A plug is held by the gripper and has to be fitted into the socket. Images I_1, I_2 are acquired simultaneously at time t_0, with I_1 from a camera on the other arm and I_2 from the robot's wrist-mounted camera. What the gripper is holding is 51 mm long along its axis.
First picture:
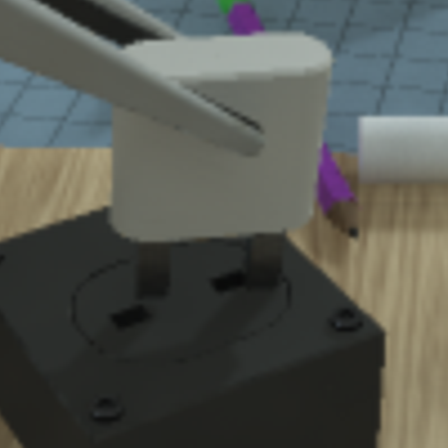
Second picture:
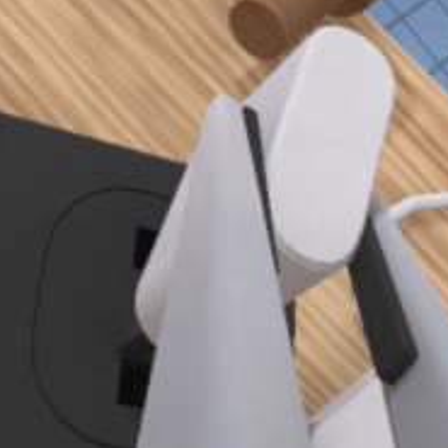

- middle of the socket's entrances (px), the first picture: [180, 299]
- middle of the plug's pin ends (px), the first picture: [206, 288]
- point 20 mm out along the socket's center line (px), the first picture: [176, 213]
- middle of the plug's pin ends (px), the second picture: [155, 283]
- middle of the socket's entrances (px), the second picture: [142, 313]
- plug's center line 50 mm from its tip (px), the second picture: [333, 137]
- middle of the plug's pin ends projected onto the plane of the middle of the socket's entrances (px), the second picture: [152, 285]
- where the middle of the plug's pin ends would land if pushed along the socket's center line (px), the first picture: [206, 294]
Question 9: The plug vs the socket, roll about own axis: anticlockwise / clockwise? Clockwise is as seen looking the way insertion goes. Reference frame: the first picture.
clockwise
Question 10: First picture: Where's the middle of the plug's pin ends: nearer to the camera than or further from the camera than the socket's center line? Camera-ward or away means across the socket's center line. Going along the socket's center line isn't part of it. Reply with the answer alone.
further
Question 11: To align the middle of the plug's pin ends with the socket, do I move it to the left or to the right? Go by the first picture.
left
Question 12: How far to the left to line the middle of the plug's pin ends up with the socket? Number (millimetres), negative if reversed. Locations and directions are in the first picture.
5.0
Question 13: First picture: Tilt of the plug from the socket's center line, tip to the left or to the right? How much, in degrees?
left, 5°
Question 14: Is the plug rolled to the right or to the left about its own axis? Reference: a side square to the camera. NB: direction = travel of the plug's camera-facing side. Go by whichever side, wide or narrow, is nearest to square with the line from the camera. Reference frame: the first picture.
right
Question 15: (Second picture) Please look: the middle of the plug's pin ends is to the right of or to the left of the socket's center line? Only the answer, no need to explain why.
right
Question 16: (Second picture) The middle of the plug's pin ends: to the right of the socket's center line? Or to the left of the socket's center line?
right
